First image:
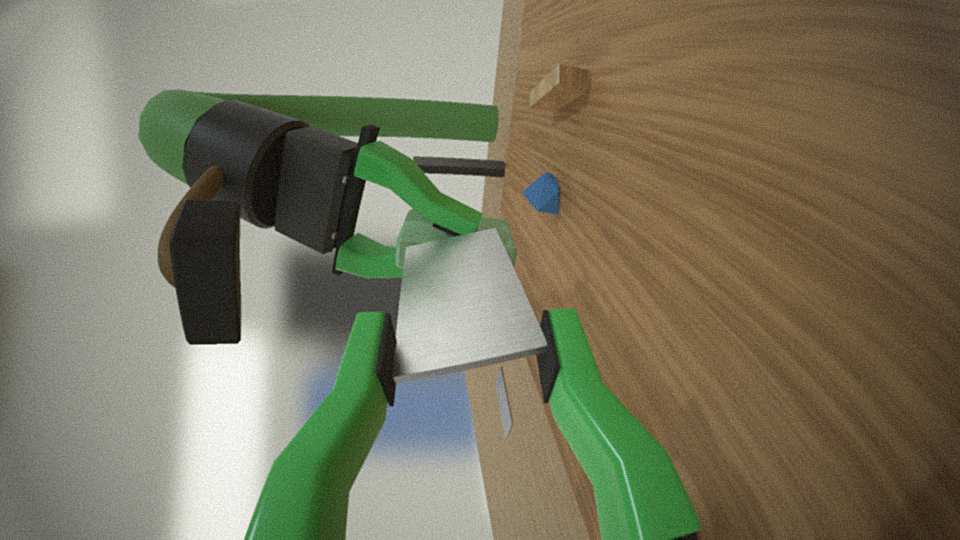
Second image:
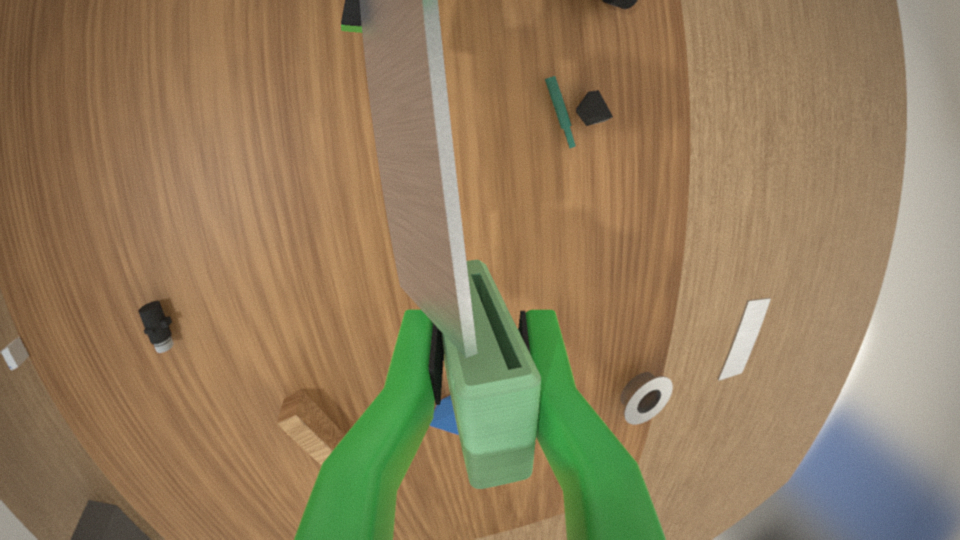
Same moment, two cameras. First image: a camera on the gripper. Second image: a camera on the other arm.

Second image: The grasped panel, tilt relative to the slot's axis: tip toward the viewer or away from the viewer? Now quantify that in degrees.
toward, 5 degrees

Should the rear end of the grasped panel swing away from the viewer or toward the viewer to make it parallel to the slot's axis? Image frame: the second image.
toward

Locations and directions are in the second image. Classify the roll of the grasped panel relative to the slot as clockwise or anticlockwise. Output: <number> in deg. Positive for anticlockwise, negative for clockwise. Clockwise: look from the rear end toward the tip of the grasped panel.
+18

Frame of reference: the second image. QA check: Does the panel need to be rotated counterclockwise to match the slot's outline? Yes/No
No

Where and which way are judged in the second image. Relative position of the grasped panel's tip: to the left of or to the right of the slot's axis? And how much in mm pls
left, 15.3 mm

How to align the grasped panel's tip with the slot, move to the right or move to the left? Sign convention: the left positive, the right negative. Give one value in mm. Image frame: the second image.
-15.3

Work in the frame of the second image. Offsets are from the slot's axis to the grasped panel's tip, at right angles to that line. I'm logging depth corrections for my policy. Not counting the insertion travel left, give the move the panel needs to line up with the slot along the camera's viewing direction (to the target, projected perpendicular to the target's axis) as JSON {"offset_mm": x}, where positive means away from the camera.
{"offset_mm": 1.5}

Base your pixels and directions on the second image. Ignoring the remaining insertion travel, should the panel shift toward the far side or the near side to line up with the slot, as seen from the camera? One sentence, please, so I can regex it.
It should shift toward the far side.

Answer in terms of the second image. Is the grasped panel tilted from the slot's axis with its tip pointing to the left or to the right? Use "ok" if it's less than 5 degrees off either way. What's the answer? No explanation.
ok

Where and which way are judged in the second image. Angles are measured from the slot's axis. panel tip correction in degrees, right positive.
-2

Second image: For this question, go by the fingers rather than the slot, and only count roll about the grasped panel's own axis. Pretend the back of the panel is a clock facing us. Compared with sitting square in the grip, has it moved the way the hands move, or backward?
It has moved backward, 10°.

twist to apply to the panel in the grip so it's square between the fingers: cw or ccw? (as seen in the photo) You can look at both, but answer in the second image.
cw
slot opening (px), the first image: [447, 266]
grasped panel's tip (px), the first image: [451, 239]
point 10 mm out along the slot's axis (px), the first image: [446, 276]
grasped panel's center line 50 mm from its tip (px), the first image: [459, 295]
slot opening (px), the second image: [491, 312]
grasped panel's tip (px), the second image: [431, 314]
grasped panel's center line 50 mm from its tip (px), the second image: [399, 106]
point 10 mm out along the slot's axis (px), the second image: [490, 278]
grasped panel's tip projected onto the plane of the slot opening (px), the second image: [432, 321]
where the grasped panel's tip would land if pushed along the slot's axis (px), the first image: [451, 238]

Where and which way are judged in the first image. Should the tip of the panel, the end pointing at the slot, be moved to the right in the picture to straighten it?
Yes

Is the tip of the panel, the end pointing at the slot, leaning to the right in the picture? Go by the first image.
No
